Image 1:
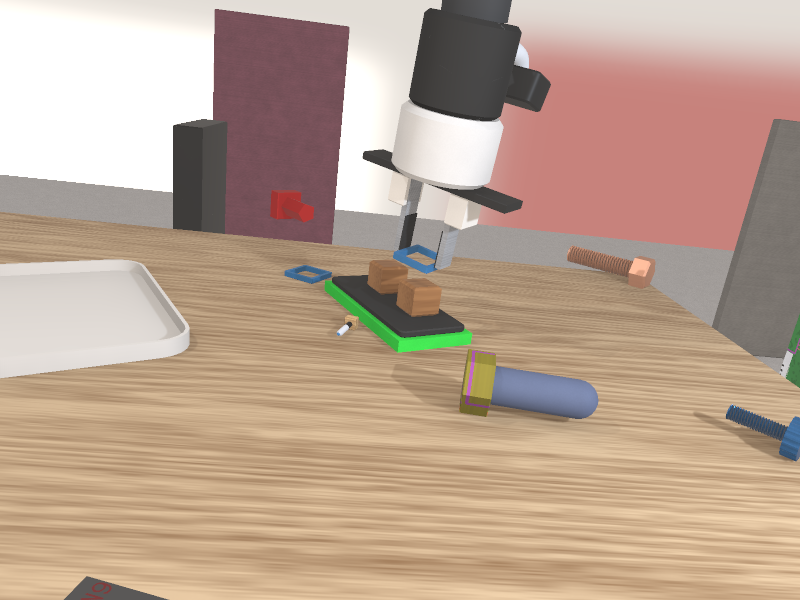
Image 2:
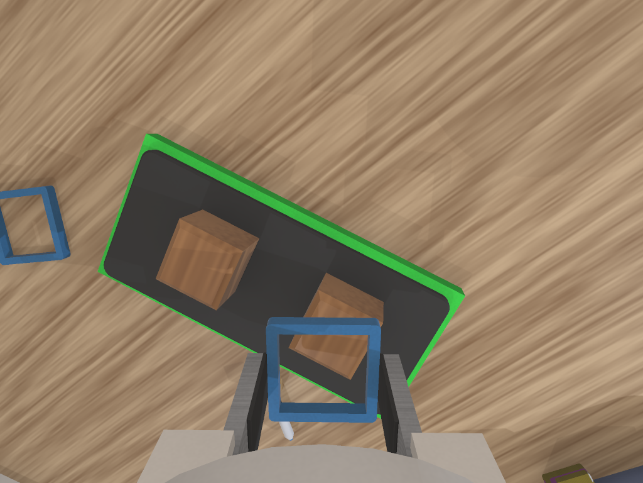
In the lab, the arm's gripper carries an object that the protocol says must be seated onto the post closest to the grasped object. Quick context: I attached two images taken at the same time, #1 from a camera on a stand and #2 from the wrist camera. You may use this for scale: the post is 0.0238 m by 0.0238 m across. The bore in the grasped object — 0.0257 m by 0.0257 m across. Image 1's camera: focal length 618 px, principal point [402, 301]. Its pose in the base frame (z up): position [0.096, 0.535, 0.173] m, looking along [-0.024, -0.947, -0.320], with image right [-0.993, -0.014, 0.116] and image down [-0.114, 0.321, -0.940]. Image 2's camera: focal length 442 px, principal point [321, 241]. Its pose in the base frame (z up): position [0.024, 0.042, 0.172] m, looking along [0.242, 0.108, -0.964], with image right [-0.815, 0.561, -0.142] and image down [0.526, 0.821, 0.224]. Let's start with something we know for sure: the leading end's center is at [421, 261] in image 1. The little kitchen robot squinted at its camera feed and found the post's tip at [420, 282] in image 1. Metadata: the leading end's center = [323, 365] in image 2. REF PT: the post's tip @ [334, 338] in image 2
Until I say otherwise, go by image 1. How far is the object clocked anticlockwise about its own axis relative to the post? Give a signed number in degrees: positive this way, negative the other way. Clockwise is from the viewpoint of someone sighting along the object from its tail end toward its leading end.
25
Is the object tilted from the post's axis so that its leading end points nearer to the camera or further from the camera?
further
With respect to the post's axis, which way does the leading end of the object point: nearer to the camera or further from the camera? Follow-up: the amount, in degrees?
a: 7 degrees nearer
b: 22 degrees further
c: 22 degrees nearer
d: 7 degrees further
d
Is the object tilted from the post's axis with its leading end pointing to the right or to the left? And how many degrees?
left, 5 degrees
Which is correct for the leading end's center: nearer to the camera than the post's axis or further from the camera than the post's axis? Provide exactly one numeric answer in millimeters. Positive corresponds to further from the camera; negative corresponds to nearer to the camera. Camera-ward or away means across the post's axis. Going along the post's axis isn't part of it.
-0.3
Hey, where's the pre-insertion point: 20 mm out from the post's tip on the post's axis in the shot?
[424, 257]
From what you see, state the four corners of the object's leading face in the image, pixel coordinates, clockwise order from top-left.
[391, 258], [416, 249], [449, 265], [426, 274]
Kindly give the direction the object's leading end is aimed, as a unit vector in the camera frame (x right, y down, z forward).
[-0.19, 0.88, 0.44]
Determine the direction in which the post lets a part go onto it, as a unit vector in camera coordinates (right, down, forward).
[-0.12, 0.94, 0.32]
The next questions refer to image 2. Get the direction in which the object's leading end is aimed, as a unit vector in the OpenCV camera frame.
[0.01, -0.29, 0.96]
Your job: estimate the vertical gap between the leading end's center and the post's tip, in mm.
16.5 mm
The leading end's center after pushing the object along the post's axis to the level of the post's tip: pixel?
[330, 341]
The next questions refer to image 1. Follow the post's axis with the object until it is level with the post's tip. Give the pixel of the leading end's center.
[418, 282]
